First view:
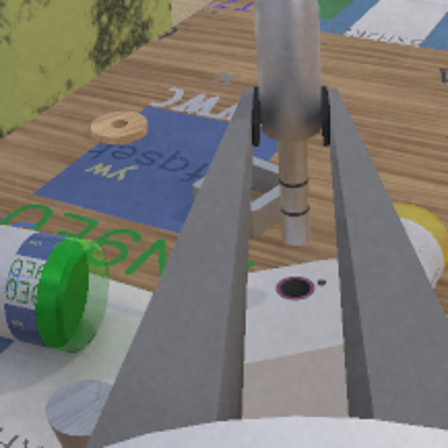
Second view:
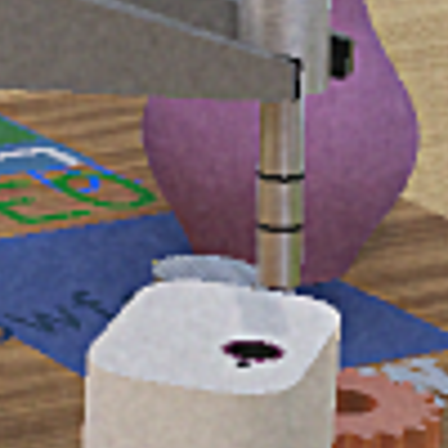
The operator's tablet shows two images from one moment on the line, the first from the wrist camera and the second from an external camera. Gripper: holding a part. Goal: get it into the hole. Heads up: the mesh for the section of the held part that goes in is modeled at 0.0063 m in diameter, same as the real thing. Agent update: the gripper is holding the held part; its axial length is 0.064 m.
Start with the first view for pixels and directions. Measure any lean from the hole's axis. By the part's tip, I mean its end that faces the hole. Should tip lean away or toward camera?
toward
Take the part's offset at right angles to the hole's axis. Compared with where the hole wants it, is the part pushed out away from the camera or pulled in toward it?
Pushed out
